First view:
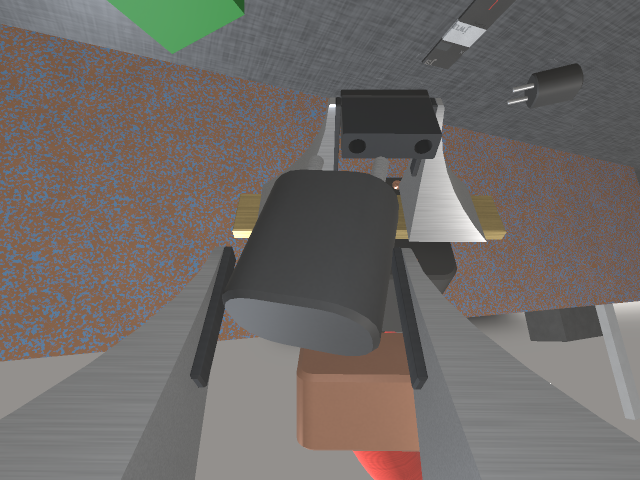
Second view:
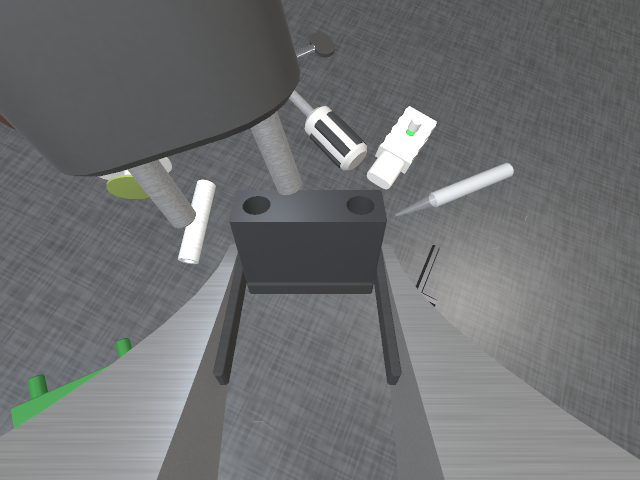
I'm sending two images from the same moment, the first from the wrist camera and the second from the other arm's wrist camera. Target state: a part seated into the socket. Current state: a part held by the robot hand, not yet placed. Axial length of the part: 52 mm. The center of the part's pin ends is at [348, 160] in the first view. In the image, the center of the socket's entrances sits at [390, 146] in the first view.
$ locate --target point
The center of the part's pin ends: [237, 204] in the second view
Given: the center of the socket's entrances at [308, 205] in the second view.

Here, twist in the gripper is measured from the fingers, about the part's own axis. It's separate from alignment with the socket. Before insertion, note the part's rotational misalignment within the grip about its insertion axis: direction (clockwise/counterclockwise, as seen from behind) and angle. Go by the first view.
Counterclockwise, 10°

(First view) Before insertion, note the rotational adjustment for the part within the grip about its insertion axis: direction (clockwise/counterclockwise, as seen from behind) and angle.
Clockwise, 10°
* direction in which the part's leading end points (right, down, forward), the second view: [0.24, 0.65, 0.72]
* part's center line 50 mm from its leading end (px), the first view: [301, 318]
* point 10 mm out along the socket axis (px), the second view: [306, 158]
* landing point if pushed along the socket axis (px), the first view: [348, 154]
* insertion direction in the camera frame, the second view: [0.00, 0.67, 0.74]

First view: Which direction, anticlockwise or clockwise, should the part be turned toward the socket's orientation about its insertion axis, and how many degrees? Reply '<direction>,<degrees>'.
clockwise,10

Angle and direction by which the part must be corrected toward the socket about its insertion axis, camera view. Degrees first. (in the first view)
10° clockwise

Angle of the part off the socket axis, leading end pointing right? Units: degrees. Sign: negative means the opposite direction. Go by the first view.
13

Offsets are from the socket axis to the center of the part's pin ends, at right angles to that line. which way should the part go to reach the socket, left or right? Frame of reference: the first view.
right
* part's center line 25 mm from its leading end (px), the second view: [149, 49]
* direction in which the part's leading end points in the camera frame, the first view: [0.24, -0.78, 0.57]

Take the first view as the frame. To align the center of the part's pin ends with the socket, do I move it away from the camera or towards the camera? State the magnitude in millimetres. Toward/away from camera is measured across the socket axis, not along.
towards, 0.4 mm
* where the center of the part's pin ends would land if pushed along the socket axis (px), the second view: [240, 216]
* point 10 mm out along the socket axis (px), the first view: [394, 170]

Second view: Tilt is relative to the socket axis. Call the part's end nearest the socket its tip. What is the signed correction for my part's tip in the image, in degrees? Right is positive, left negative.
-13°

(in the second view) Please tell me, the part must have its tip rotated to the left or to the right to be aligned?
To the left.
